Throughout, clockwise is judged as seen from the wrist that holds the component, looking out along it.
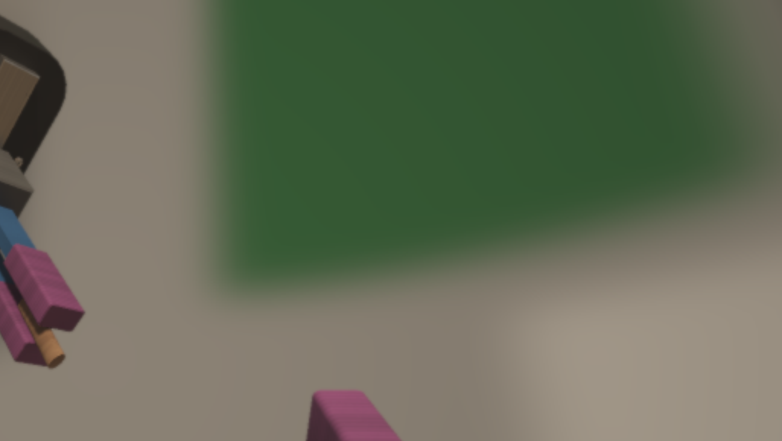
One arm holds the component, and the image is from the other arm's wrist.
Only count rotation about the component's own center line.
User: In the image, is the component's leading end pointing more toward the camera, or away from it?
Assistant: toward
